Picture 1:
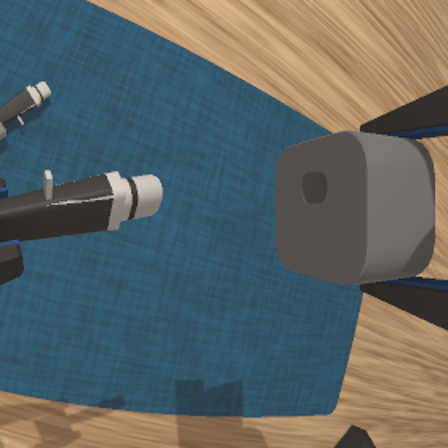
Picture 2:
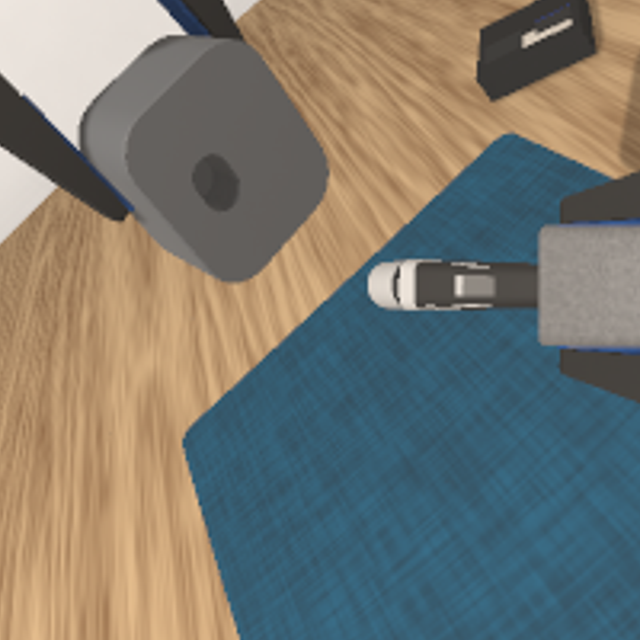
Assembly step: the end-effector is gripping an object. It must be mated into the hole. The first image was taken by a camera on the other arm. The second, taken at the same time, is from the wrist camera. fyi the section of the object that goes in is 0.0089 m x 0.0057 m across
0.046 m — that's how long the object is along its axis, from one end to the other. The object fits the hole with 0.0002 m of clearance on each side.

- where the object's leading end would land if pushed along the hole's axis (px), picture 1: (284, 195)
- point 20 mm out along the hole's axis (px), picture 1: (212, 185)
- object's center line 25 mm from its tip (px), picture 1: (25, 217)
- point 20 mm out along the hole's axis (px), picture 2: (303, 215)

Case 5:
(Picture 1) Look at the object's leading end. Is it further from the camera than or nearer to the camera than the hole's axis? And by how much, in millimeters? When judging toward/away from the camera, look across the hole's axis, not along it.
further, 11.7 mm
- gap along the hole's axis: 27.7 mm

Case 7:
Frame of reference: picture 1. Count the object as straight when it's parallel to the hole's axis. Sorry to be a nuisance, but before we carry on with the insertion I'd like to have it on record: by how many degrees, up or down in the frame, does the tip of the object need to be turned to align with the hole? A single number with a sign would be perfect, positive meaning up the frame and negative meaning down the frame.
-9°

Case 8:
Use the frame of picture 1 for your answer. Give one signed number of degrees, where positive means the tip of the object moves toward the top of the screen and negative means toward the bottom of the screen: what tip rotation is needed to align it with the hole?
-9
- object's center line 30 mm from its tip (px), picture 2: (589, 286)

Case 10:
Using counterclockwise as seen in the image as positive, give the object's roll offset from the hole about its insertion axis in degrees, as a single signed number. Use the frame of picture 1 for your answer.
40

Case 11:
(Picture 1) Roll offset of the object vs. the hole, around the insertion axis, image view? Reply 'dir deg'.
ccw 40
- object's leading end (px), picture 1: (155, 194)
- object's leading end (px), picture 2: (391, 285)
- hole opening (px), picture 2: (217, 183)
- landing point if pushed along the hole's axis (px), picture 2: (264, 230)
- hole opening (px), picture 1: (313, 187)

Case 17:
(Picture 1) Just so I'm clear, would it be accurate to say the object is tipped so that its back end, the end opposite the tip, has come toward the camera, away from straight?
Yes

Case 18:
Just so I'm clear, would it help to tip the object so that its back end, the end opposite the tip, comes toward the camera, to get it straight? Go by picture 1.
No
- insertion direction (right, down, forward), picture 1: [0.94, 0.00, 0.33]

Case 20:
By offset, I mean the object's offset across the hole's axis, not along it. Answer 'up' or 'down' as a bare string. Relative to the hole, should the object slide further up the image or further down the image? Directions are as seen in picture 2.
up

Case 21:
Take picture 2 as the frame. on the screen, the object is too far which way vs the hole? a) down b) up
a
